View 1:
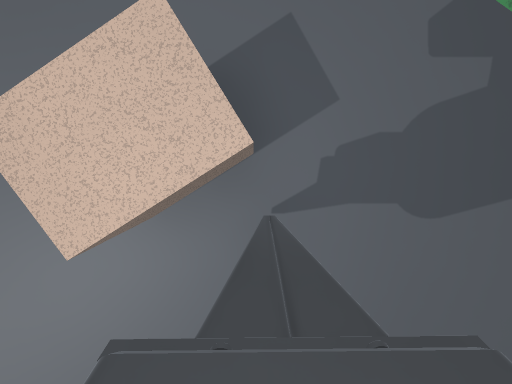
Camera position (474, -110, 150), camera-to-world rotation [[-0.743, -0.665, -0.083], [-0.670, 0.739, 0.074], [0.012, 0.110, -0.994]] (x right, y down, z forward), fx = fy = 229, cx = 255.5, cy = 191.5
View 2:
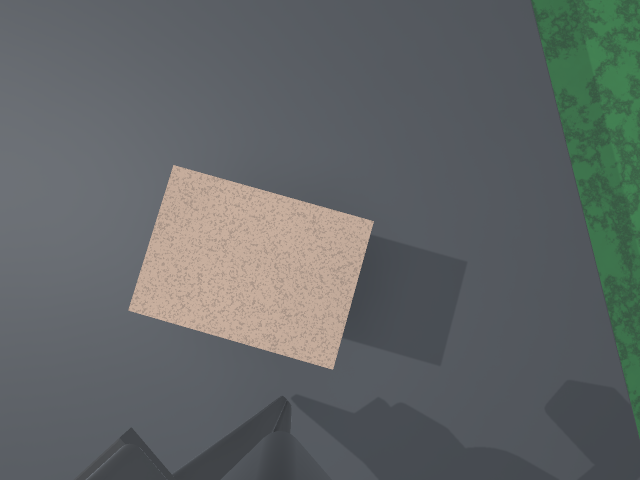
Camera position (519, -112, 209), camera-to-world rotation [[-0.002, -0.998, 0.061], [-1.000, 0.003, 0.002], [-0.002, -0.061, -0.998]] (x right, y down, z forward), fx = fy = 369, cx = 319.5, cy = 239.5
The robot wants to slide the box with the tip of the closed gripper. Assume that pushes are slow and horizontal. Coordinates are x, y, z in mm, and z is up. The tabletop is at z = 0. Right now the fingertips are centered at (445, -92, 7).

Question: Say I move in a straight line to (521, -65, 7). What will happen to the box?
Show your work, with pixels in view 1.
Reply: The push goes from (269, 217) to (149, 170).
In view 1, it goes mostly left.
The center of mass is at (153, 142). Projected to the push's height, it's at (173, 147).
The push's line passes below the center of mass.
Pushing left, below the center of mass, turns it clockwise.
Answer: It slides, and turns clockwise by about 30° (seen from above).
